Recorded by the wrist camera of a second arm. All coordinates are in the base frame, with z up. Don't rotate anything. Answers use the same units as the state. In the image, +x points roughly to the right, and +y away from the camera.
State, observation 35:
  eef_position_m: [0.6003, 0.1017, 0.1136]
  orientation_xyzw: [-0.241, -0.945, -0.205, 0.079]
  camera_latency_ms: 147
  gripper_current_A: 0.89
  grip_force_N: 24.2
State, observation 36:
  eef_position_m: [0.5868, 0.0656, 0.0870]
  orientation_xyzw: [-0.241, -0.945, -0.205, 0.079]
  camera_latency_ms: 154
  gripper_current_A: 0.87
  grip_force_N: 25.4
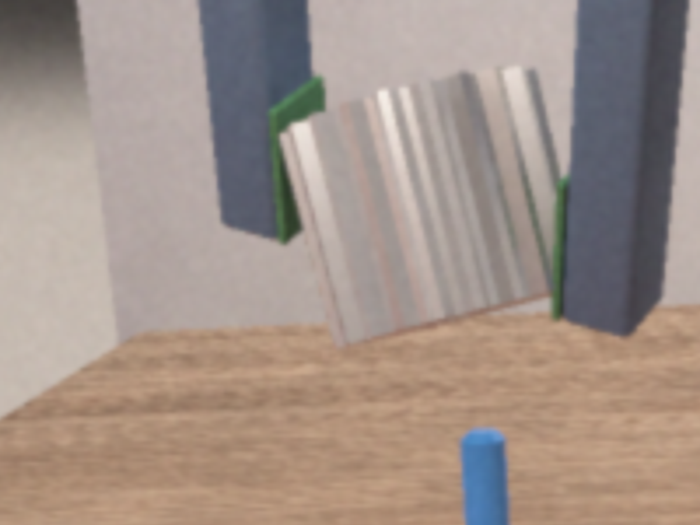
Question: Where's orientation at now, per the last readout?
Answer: [-0.241, -0.945, -0.205, 0.079]

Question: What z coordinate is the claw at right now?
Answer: 0.0870 m
